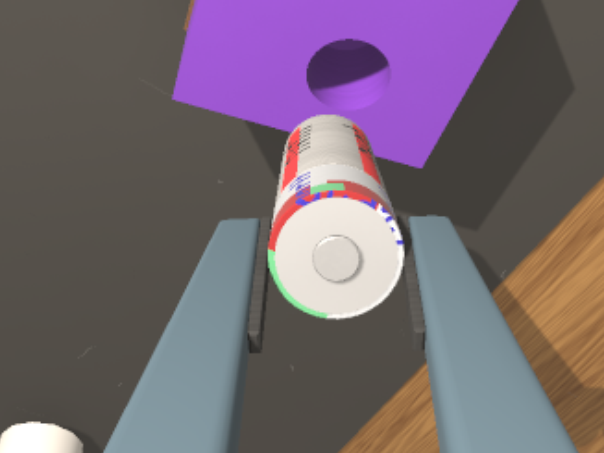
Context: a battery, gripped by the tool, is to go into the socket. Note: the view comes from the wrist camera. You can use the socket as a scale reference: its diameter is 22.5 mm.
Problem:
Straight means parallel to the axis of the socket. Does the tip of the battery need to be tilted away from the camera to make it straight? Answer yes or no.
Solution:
no

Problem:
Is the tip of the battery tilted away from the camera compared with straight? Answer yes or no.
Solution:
yes

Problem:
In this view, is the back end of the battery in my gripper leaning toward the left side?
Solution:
No

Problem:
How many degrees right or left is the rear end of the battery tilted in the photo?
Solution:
2° right.

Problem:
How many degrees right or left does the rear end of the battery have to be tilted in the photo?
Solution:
2° left.

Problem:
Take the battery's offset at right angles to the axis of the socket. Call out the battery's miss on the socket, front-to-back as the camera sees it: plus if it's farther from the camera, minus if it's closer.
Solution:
-1.1 mm

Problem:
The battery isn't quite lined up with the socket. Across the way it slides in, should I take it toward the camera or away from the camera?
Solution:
away

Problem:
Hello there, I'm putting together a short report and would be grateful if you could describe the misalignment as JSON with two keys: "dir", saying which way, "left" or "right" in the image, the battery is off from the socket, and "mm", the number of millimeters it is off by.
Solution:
{"dir": "left", "mm": 5.5}
